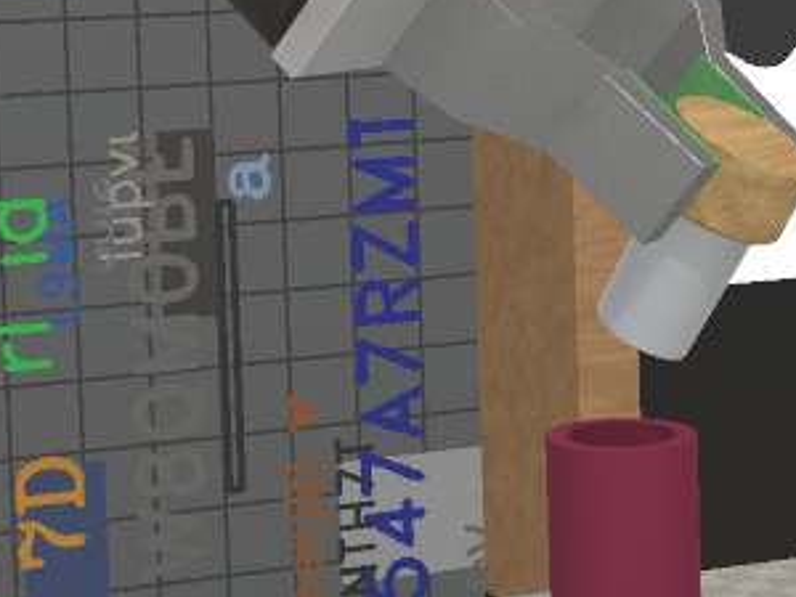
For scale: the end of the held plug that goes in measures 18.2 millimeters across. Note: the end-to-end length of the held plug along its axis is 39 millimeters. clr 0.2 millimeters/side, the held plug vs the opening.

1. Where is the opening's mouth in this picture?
(621, 434)

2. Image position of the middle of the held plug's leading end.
(641, 330)

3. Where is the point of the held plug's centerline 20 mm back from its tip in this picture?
(695, 230)

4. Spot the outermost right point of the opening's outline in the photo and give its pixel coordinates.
(676, 433)

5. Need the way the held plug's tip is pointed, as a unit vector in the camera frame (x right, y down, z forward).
[-0.42, 0.86, 0.29]

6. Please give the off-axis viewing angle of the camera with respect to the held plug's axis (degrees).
69

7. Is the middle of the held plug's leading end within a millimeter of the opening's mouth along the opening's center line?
No

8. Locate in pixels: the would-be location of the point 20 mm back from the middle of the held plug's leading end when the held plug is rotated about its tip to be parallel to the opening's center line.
(638, 212)

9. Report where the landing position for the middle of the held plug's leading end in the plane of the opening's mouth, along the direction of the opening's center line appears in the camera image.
(644, 436)

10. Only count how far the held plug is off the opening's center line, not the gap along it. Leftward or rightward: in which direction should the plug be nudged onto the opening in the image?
Leftward

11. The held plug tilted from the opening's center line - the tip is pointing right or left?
Left

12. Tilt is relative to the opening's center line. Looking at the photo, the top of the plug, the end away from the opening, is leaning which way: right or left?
right

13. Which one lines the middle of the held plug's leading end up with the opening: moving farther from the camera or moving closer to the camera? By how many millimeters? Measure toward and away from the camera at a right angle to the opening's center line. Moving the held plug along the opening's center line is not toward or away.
2 mm farther

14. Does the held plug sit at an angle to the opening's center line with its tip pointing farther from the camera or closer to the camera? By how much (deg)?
13 deg farther
